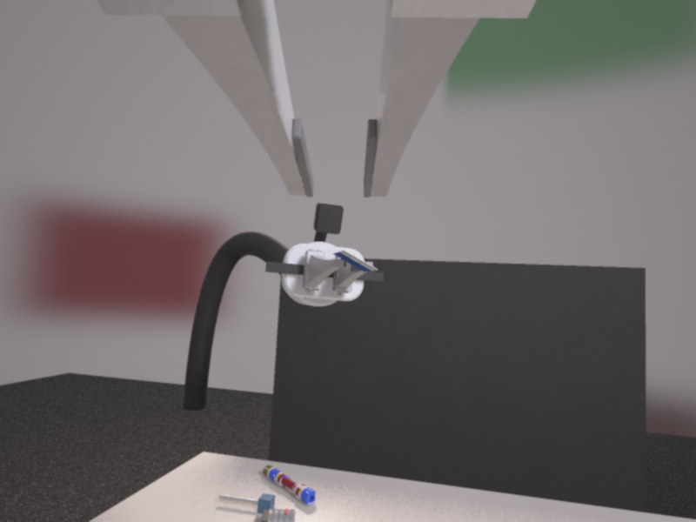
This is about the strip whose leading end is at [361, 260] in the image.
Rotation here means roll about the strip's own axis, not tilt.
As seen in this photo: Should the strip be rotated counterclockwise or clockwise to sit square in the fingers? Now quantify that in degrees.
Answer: counterclockwise, 23°
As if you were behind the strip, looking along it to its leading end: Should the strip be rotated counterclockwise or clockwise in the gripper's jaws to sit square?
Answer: clockwise
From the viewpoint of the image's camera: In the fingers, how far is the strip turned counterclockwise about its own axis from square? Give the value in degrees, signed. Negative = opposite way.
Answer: -23
